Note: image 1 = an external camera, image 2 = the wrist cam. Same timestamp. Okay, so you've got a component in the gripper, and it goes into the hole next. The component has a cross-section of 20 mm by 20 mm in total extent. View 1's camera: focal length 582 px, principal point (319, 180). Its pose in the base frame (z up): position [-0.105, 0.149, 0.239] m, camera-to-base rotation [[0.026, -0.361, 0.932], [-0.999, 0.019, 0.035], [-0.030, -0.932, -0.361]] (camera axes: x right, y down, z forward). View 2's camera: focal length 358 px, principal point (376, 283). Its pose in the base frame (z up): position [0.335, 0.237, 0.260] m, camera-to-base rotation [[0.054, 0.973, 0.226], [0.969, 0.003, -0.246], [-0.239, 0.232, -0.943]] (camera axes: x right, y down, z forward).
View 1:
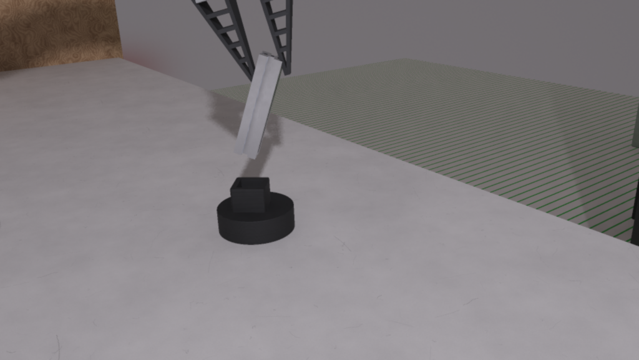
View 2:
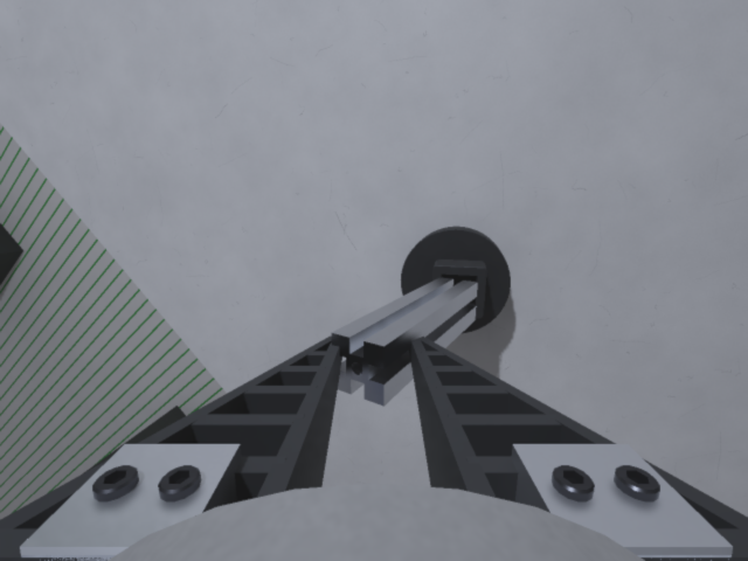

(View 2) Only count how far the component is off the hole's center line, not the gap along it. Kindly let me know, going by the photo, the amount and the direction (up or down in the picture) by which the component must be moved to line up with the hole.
Down, 4.9 mm
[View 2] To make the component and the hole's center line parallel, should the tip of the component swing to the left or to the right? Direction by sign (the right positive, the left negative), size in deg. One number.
-18.7
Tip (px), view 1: (246, 152)
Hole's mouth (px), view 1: (250, 183)
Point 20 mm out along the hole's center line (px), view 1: (248, 162)
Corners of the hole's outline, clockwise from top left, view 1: (241, 178), (263, 179), (259, 187), (236, 187)
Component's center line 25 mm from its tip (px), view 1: (253, 126)
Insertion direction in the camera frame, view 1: [0.03, 0.93, 0.36]
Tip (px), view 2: (457, 298)
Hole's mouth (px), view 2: (458, 292)
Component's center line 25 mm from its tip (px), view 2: (438, 311)
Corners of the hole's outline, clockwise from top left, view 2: (441, 274), (477, 275), (475, 310), (439, 307)
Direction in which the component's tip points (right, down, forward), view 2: [0.54, -0.21, 0.82]
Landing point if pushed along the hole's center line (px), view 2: (458, 284)
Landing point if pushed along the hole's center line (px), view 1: (248, 185)
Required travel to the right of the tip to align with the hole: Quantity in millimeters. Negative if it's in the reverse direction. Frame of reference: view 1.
1.1
